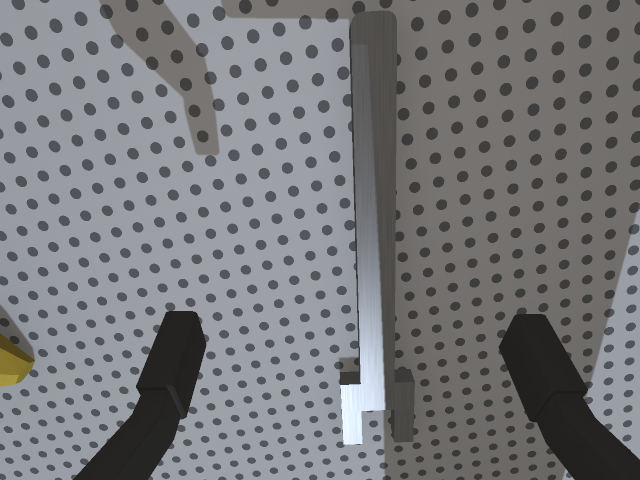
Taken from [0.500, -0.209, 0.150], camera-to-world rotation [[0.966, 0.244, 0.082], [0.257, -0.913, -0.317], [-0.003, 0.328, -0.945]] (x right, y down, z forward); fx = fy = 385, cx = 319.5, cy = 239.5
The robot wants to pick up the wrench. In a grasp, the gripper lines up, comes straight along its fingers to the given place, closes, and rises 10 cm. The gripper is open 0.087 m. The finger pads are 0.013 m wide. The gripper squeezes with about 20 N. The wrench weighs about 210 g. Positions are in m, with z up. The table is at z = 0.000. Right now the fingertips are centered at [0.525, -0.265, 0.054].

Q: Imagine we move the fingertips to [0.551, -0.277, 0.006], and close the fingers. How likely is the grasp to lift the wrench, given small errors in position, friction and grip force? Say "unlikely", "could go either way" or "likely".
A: likely
